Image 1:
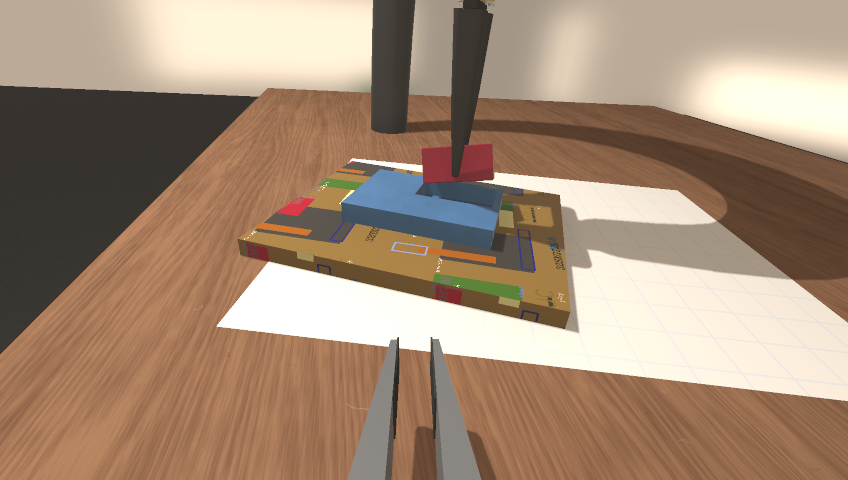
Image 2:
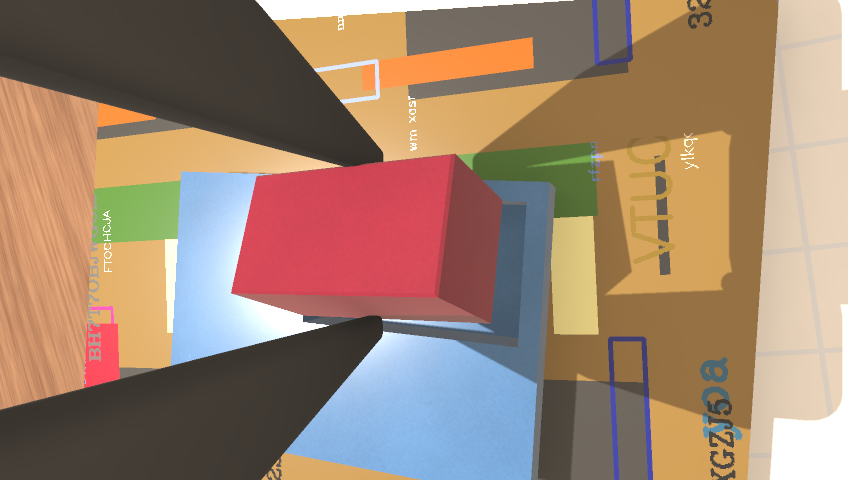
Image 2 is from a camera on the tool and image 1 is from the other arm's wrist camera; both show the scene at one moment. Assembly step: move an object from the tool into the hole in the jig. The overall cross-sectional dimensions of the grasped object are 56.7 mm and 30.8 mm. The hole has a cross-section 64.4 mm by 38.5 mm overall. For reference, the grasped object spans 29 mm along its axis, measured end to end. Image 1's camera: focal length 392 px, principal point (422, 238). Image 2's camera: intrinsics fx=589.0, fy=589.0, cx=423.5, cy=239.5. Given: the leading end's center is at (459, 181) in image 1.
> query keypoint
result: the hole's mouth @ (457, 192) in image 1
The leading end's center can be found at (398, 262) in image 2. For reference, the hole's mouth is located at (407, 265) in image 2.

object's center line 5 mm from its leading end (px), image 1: (459, 175)
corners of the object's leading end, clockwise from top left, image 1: (424, 183), (430, 182), (493, 179), (492, 180)
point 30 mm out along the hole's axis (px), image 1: (461, 158)
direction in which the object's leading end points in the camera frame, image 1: [0.06, 0.98, 0.17]
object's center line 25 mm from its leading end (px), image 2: (342, 232)
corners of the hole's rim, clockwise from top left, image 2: (310, 193), (526, 201), (517, 347), (302, 322)
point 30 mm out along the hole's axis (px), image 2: (364, 270)
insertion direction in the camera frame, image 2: [0.31, 0.01, 0.95]
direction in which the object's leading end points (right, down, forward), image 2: [0.47, 0.30, 0.83]
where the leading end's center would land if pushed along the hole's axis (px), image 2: (410, 261)
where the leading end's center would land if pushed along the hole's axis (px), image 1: (458, 191)
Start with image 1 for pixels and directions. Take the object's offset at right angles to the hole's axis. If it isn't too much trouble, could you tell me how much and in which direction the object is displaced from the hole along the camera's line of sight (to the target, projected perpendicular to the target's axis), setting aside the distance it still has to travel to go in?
1.2 mm away from the camera
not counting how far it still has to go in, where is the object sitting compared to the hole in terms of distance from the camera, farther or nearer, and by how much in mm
farther, 1.2 mm
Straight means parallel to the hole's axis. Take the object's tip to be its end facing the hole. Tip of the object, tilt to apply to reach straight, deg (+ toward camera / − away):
-18.4°
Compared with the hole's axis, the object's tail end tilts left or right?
left
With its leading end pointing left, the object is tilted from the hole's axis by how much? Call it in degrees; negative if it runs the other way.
-9.4
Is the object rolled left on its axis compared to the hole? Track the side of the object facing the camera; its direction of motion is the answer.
no
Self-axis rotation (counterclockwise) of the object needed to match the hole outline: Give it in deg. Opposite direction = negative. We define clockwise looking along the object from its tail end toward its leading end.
-3.4
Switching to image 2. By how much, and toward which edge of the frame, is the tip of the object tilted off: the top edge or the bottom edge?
18.2° toward the bottom edge
